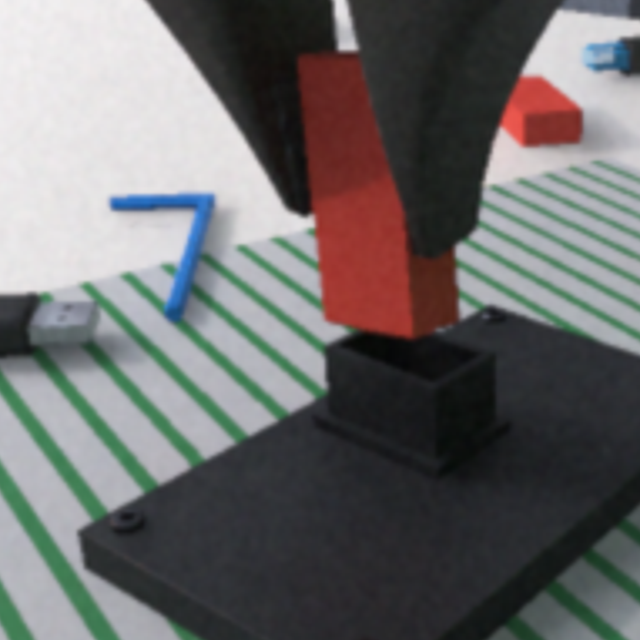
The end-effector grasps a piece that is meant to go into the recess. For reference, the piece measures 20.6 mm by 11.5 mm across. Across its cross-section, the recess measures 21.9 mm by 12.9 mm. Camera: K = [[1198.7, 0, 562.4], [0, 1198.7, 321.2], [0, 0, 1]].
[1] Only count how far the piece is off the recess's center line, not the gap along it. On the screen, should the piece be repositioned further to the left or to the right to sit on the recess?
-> It should be repositioned further to the right.

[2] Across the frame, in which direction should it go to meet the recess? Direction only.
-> right

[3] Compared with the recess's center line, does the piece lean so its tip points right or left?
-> Right

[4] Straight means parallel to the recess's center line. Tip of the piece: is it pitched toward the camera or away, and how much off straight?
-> Toward, 10.5°

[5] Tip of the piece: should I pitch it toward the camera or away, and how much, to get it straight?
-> Away, 10.5°

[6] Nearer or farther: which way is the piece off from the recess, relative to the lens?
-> Nearer

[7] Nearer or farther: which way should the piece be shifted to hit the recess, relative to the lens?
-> Farther
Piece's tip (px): (392, 323)
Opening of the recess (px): (409, 349)
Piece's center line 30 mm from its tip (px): (376, 145)
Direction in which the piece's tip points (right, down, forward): [0.04, 0.96, 0.28]
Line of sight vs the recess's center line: 62.5°

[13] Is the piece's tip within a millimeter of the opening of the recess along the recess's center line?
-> No
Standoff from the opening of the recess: 7.0 mm
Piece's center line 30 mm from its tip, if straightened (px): (384, 152)
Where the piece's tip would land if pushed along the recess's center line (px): (393, 359)
